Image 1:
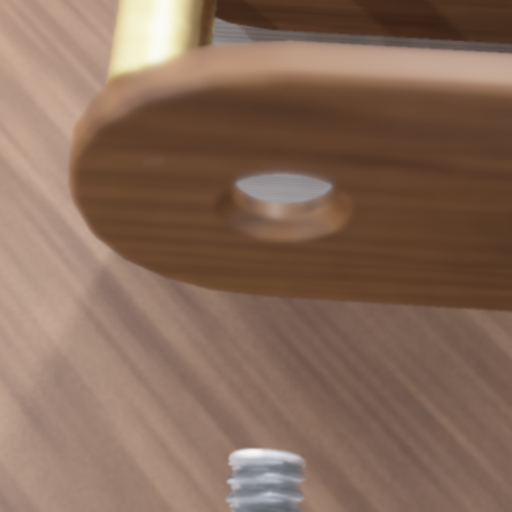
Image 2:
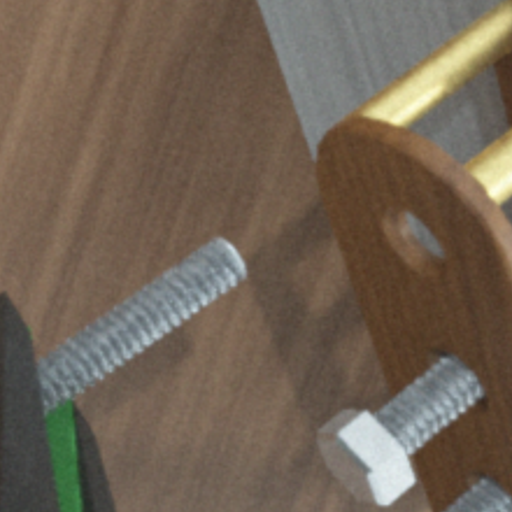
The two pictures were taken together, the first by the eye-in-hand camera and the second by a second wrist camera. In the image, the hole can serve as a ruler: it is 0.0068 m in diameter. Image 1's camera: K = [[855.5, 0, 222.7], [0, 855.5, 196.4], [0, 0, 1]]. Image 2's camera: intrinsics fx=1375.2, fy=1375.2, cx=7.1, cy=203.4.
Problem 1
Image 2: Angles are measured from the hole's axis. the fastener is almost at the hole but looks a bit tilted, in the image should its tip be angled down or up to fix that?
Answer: its tip should be angled up.
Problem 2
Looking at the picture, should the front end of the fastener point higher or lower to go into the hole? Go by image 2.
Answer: higher
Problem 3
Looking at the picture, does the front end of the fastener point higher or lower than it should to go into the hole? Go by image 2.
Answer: lower
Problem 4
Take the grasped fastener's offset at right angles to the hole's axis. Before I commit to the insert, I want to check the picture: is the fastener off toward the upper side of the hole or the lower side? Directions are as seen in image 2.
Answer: It's off toward the upper side in the picture.
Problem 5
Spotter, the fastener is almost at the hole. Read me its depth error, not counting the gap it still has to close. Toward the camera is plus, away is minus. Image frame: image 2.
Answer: -13.1 mm
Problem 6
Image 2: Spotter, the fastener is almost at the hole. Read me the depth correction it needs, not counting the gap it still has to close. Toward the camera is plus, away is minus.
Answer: +13.1 mm
